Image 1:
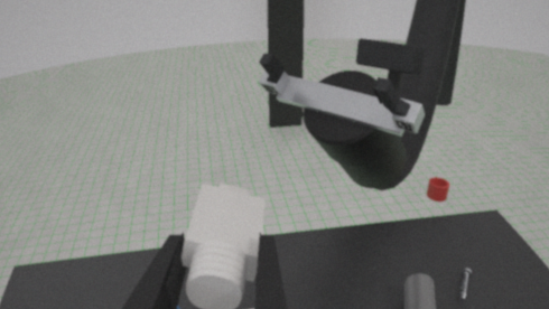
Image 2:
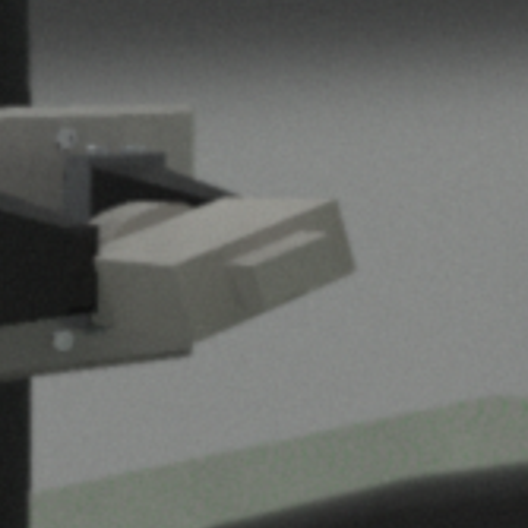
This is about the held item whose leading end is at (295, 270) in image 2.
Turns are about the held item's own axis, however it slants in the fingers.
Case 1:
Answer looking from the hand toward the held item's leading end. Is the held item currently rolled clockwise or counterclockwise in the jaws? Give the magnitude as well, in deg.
clockwise, 17°

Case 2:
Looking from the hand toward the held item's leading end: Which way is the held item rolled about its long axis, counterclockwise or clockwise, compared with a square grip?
clockwise

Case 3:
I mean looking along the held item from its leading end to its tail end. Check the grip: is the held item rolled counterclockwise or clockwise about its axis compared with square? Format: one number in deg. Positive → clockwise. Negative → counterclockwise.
-17

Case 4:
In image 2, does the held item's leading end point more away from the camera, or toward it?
toward

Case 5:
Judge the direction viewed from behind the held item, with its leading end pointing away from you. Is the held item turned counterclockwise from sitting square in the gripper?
no
